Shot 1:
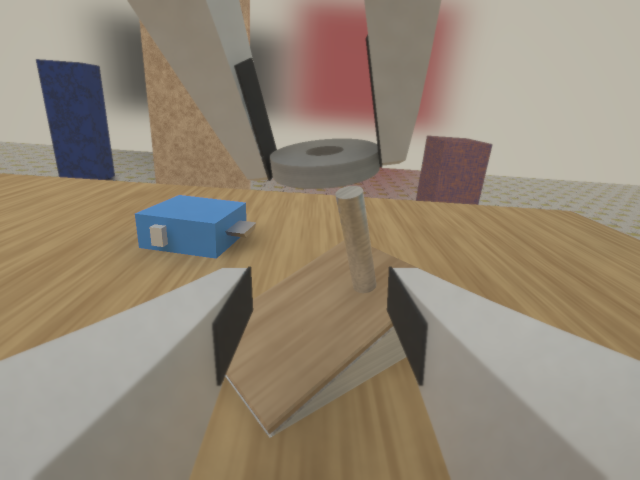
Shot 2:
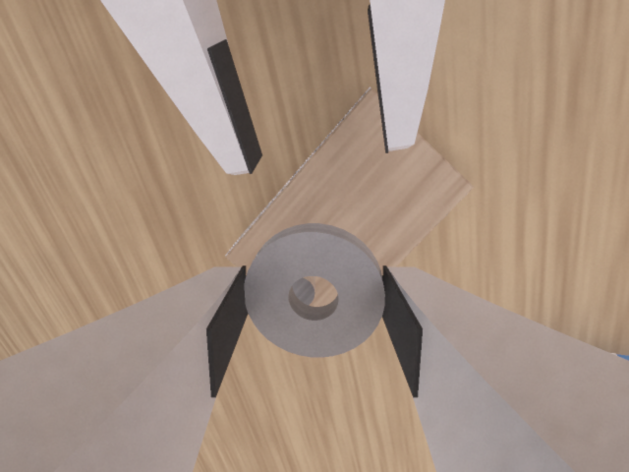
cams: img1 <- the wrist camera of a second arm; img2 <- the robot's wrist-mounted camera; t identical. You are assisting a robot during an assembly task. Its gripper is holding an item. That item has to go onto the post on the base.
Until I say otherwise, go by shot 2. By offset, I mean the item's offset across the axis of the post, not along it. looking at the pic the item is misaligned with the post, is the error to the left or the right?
to the right
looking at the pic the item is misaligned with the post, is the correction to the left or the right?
to the left
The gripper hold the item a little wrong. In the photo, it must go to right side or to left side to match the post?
Left side
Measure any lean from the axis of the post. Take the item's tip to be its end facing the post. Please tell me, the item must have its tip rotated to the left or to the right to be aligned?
To the left.
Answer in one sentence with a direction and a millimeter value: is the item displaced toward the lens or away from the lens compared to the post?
It is displaced 7.9 mm toward the lens.
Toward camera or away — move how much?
7.9 mm away from the camera.
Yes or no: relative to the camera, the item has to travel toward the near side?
No
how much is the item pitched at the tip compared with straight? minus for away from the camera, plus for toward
+7°
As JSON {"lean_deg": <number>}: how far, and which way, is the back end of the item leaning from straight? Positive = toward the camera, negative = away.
{"lean_deg": -7}
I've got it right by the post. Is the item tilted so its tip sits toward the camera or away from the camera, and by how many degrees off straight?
Tip toward the camera, 7°
